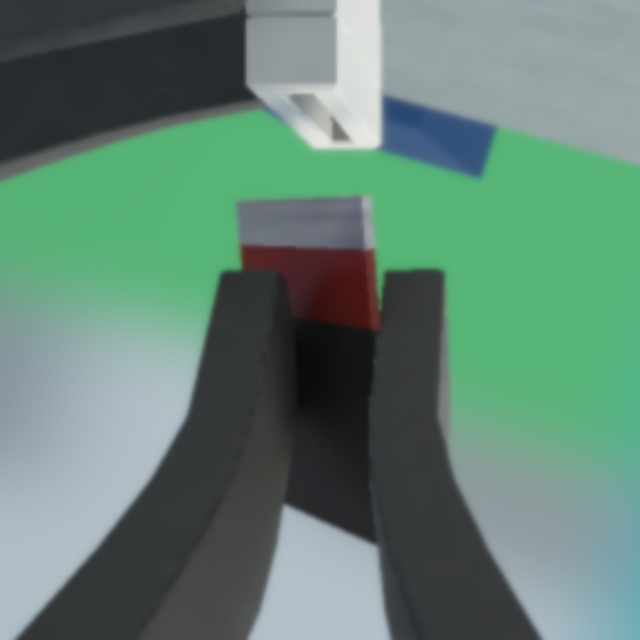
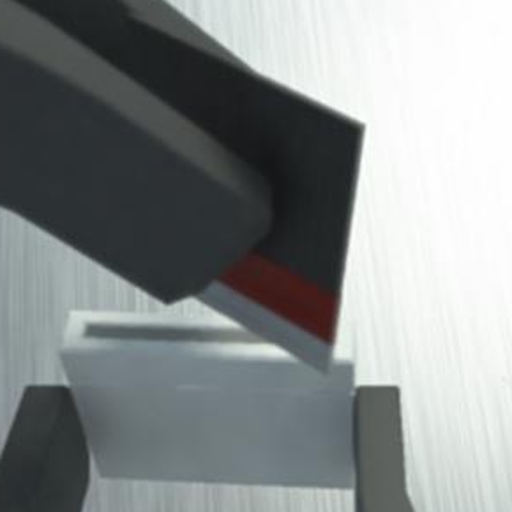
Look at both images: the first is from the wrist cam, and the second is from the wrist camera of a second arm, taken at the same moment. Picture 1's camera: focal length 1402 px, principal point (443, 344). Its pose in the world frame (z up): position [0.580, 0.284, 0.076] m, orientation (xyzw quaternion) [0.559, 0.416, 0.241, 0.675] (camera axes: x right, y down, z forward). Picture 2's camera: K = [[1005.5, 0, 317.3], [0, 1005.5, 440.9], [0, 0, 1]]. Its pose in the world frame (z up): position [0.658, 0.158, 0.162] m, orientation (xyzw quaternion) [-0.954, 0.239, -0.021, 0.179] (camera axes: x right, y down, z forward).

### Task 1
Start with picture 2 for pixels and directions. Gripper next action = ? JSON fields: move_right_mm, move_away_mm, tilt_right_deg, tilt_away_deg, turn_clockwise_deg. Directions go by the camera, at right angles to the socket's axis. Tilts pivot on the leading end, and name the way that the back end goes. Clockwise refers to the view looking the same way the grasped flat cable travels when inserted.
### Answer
{"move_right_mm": -2.1, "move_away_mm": 3.1, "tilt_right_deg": -7, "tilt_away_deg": -2, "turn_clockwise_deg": -32}
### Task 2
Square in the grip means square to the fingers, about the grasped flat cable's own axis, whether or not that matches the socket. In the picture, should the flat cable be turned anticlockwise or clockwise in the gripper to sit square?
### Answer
anticlockwise
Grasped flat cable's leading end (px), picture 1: (296, 198)
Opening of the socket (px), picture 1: (322, 122)
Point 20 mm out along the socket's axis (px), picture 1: (323, 370)
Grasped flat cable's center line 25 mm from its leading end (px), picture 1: (320, 492)
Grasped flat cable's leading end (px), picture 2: (225, 313)
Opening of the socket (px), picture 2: (208, 333)
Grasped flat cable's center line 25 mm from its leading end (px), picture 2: (231, 89)
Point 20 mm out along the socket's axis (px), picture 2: (183, 183)
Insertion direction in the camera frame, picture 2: [0.03, 0.61, 0.79]
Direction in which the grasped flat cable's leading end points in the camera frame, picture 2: [-0.09, 0.65, 0.75]
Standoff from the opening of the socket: 6 mm
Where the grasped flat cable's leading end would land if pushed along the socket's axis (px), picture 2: (230, 352)
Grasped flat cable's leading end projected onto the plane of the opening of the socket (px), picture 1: (296, 128)
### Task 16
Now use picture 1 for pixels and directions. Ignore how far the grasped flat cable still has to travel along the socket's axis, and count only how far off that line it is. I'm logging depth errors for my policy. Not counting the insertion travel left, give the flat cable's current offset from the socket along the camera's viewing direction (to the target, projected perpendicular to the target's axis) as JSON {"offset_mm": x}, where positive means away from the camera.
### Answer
{"offset_mm": 3}
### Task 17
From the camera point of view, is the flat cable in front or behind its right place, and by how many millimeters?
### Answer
Behind, 3 mm
